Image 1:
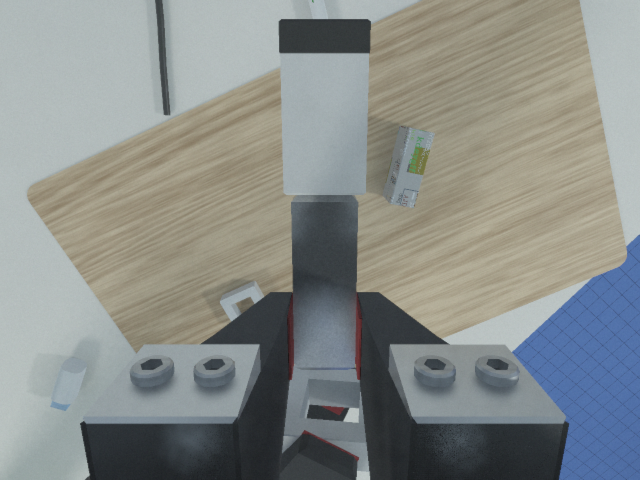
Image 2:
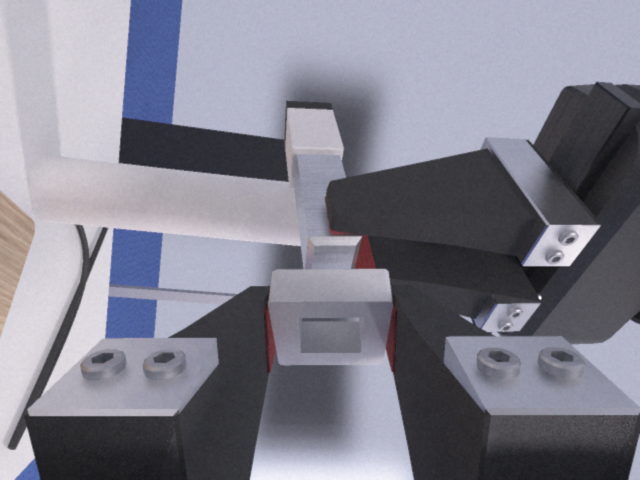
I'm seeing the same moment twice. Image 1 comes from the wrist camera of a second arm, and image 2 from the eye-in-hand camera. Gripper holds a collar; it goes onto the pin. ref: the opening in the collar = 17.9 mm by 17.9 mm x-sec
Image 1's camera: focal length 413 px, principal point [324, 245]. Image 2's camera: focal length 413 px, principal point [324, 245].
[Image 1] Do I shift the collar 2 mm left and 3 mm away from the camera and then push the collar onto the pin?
Not yet. That move goes the wrong way. Tilt the collar's tail end 7.3° towards the camera, pivoting on its leading end. Roll it 7.1° clockwise, as seen from its tail end. Shift the collar 2 mm left and 3 mm towards the camera. Then slide it straight on.
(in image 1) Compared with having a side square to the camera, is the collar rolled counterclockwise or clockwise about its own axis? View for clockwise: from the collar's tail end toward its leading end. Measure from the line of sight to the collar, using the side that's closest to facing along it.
counterclockwise
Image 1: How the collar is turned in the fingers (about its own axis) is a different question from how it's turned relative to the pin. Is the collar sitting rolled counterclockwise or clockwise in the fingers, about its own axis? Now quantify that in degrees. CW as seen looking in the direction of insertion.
0.0°
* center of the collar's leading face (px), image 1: [331, 399]
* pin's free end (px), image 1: [324, 358]
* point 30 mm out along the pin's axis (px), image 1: [324, 442]
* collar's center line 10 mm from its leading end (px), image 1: [331, 423]
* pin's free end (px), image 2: [332, 260]
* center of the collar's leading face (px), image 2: [330, 304]
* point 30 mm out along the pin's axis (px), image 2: [347, 339]
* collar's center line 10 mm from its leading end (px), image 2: [330, 332]
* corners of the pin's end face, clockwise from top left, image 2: [314, 245], [356, 245], [349, 273], [311, 273]
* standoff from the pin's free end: 16 mm
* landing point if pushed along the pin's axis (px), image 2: [323, 264]
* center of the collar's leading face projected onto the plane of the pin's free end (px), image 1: [331, 353]
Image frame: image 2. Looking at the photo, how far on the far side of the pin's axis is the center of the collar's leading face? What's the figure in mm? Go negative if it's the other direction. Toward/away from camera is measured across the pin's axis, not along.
2
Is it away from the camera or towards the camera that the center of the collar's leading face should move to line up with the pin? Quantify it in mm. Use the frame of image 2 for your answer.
towards, 2 mm
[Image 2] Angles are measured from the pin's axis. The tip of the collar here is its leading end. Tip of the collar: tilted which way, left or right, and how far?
7.2° to the right
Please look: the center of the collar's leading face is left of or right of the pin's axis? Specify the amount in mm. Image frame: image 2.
left, 3 mm
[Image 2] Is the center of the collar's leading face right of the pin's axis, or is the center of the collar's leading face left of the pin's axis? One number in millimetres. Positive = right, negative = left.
-3
